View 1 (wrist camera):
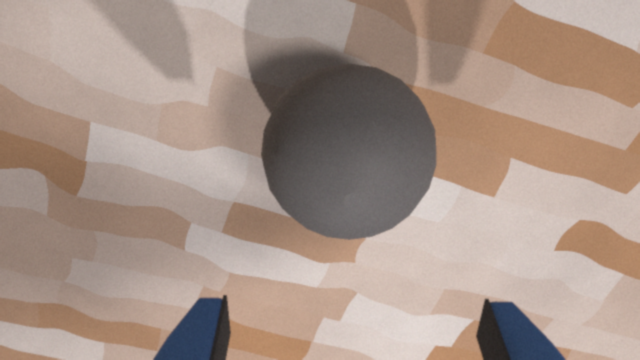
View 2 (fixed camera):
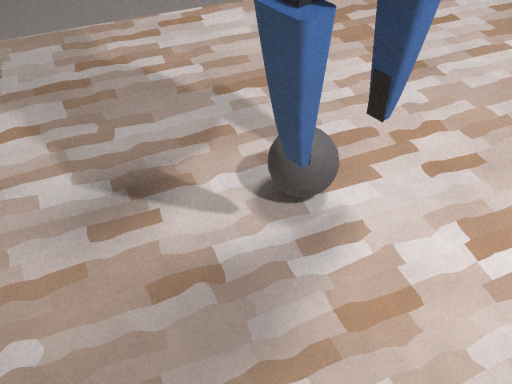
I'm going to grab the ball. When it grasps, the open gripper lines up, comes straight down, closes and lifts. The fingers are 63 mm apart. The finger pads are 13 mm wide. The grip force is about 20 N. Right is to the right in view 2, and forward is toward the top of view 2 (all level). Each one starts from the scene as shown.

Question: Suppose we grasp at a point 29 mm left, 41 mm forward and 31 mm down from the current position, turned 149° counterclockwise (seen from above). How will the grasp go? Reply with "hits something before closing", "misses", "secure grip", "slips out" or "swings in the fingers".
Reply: slips out

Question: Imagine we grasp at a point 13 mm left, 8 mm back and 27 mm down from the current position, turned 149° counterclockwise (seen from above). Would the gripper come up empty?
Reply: Yes.

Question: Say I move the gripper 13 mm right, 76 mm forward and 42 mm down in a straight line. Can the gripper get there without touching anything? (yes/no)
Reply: no

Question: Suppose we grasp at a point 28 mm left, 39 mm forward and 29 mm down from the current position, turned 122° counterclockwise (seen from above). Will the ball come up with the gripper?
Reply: No

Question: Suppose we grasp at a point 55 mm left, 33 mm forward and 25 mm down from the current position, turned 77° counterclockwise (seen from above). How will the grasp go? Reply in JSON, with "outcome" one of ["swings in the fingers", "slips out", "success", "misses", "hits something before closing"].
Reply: {"outcome": "hits something before closing"}

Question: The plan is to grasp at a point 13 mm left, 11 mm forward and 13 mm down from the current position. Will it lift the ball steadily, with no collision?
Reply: No.
